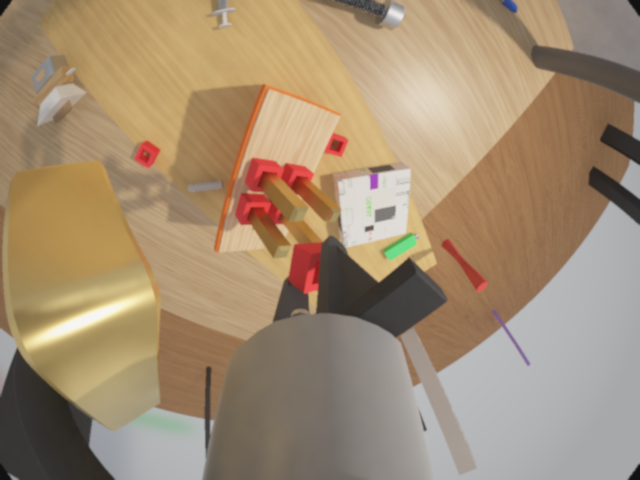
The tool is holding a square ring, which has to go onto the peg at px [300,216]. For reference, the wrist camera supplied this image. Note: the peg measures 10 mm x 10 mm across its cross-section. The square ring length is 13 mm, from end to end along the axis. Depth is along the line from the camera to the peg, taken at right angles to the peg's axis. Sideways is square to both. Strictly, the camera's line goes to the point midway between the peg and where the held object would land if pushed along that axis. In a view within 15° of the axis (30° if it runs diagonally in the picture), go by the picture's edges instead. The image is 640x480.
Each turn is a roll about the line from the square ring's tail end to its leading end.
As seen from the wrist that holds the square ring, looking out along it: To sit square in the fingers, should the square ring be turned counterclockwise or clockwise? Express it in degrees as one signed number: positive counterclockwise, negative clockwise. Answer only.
-16.0

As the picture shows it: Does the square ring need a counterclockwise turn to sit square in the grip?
No

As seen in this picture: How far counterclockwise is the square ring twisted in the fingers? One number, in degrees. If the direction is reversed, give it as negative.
16.0
